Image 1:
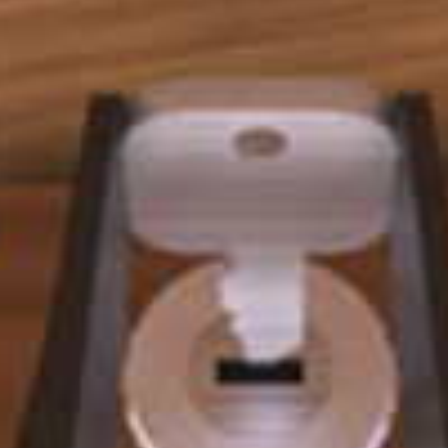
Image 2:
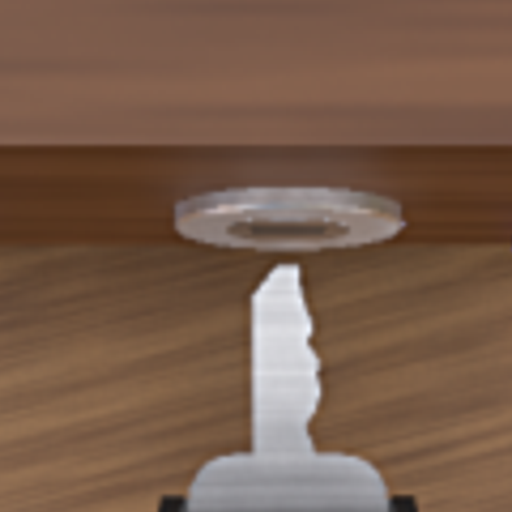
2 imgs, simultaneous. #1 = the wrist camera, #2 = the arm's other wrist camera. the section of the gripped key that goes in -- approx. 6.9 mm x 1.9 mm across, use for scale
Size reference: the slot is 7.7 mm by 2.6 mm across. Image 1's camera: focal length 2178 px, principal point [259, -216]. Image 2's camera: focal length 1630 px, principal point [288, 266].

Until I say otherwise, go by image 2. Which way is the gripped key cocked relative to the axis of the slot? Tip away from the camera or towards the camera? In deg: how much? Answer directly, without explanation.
0 degrees
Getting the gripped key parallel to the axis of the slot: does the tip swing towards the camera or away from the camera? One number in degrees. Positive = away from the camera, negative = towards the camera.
0
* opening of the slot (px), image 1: [259, 372]
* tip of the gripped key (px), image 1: [259, 350]
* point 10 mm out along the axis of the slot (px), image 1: [259, 316]
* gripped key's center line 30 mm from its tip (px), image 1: [259, 163]
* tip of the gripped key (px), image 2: [288, 267]
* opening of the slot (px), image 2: [288, 230]
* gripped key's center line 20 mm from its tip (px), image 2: [288, 462]
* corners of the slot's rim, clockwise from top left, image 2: [250, 227], [325, 227], [325, 232], [251, 232]
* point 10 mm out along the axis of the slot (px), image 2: [288, 326]
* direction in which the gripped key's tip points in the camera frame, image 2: [0.00, -0.99, 0.16]
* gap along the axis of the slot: 0.0039 m
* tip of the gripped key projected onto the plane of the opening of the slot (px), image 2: [288, 230]
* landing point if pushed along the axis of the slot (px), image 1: [259, 372]
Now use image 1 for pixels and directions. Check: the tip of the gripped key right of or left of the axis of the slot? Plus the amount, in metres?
0.0000 m
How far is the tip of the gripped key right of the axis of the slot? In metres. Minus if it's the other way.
0.0000
